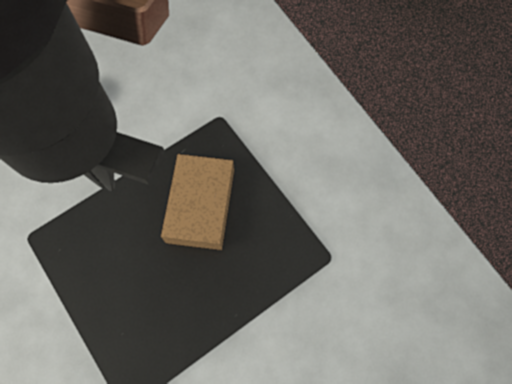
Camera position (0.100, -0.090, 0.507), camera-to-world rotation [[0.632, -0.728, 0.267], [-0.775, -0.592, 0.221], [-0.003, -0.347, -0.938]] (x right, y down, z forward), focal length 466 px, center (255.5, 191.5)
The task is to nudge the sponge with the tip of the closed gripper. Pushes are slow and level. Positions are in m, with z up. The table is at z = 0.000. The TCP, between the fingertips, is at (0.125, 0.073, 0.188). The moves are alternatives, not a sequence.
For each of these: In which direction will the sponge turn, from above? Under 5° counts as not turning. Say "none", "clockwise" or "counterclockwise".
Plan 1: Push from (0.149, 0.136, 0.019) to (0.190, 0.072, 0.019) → none
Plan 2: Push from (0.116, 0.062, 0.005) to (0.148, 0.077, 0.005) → clockwise
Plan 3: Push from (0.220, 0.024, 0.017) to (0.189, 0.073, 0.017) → none
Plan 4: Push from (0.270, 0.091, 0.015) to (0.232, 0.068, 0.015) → clockwise
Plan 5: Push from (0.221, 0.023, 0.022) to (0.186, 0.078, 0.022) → none
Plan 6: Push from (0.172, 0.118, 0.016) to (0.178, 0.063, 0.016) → counterclockwise
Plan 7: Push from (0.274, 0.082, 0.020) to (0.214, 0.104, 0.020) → counterclockwise
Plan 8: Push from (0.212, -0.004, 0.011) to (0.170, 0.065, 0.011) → clockwise
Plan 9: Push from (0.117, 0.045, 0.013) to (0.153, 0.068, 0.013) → clockwise
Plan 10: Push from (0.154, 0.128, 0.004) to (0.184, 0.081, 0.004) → none
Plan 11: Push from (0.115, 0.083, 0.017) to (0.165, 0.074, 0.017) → counterclockwise
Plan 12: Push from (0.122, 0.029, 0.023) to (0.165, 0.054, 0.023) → none
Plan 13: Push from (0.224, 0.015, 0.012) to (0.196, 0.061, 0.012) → none
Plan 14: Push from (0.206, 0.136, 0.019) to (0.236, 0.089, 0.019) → clockwise
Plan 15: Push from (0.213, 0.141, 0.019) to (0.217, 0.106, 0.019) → clockwise
